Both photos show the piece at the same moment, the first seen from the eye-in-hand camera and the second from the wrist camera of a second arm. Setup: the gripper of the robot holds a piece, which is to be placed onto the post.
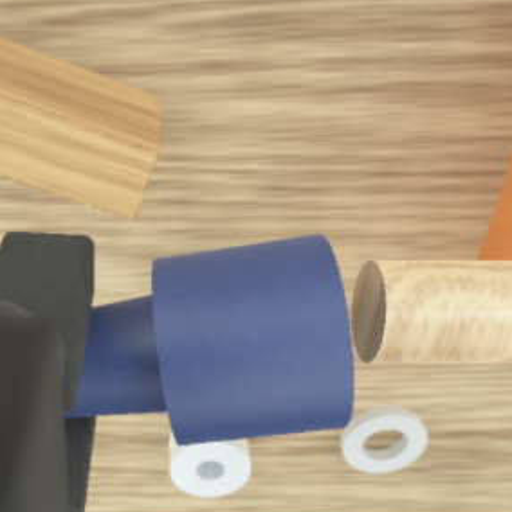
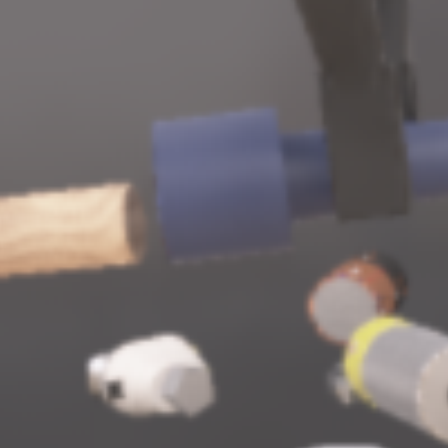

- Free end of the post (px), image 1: [367, 312]
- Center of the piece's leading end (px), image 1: [331, 331]
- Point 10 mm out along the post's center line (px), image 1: [297, 311]
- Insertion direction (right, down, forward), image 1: [1.00, 0.01, -0.02]
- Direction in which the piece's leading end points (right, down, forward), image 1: [0.98, -0.13, -0.13]
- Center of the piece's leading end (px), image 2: [162, 193]
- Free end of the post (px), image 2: [134, 222]
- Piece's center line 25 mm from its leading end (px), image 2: [296, 177]
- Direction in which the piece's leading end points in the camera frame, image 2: [-0.98, 0.13, 0.14]
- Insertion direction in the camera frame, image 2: [-0.94, 0.12, 0.31]
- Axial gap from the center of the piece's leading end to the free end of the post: 6.2 mm
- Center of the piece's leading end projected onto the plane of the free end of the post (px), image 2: [130, 196]
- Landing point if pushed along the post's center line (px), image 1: [377, 331]
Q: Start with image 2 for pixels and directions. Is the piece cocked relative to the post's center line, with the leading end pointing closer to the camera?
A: Yes
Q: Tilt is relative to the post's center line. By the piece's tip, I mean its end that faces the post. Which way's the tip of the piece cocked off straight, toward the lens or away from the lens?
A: Toward
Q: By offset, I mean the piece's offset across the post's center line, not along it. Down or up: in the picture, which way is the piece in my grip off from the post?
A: up
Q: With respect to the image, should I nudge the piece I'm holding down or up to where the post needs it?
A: down
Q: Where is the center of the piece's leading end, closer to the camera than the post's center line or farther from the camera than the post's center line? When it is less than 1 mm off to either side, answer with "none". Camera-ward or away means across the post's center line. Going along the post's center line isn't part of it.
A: none
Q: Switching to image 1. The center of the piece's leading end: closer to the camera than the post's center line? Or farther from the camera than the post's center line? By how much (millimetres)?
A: 4.2 mm closer
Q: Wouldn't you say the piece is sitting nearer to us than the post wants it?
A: Yes
